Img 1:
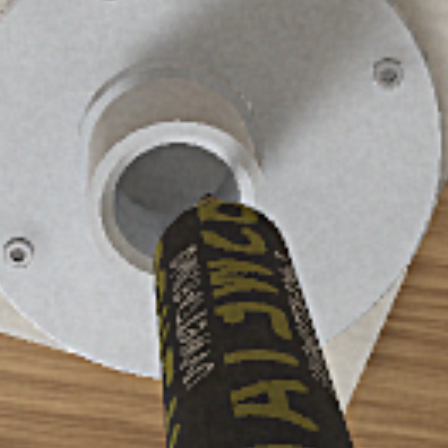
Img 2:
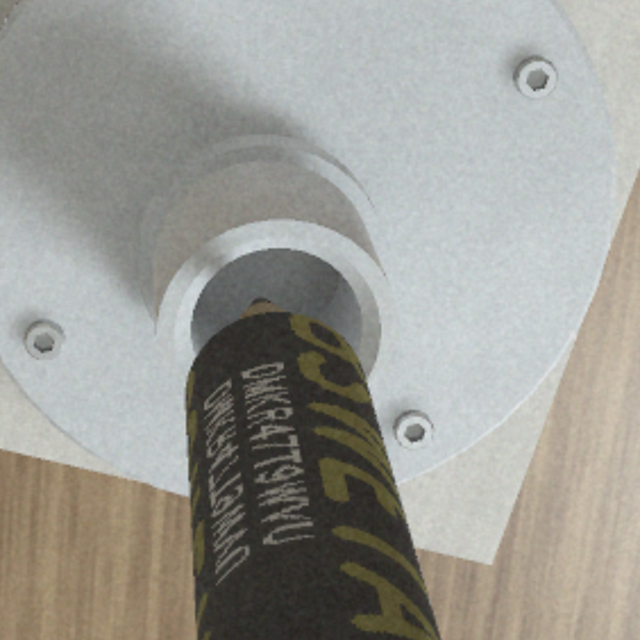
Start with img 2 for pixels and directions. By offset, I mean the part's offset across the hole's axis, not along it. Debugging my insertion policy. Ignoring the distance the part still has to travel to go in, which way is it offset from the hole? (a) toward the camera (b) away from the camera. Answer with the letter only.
a
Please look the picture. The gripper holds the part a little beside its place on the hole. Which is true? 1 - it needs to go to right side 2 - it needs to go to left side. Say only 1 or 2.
1
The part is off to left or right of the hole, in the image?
Left
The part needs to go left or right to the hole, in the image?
Right
